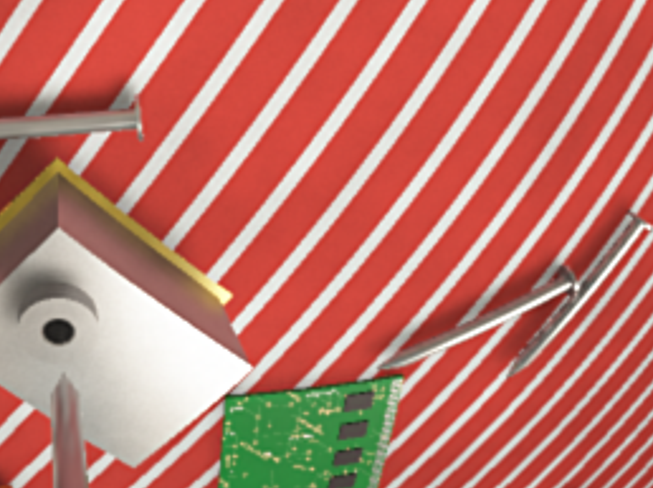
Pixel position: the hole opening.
[58, 332]
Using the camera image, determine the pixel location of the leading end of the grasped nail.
[63, 374]
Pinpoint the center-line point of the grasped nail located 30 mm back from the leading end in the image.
[70, 469]
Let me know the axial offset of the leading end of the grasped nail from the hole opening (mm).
17.9 mm
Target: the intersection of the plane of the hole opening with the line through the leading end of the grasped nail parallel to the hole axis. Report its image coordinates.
[62, 329]
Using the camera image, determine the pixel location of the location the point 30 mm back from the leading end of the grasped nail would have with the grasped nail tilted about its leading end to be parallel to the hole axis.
[67, 471]
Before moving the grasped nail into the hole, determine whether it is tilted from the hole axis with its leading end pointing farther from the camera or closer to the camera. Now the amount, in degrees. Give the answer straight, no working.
farther, 1°
